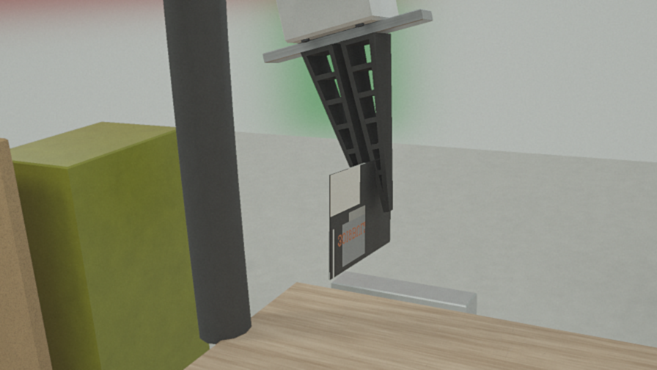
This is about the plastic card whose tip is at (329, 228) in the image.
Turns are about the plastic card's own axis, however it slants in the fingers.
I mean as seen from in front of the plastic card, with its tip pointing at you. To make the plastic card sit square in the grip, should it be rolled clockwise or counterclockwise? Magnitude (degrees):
13.6° counterclockwise
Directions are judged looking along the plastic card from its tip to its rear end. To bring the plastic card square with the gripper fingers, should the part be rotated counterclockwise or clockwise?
Counterclockwise
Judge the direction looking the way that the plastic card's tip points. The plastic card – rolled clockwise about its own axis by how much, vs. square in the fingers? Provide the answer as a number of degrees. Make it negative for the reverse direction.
-13.6
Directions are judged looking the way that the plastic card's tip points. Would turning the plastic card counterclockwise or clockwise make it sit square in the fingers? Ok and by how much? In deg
13.6° clockwise
